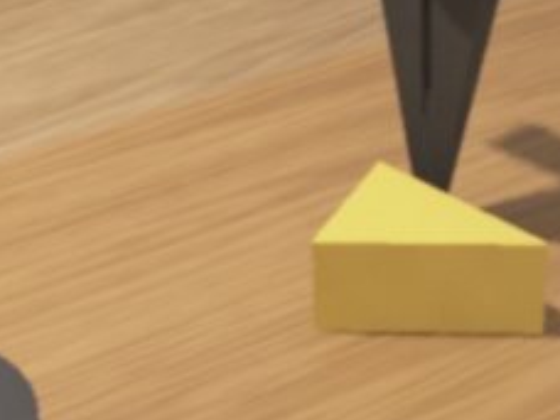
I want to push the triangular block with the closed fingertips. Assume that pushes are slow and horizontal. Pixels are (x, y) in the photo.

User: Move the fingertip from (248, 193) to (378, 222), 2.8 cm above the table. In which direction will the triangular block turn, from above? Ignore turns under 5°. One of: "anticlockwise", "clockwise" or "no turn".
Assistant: no turn

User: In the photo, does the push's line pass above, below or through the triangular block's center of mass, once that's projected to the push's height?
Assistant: Through it

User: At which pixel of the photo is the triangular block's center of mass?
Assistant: (411, 258)

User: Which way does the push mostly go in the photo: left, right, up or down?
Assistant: right
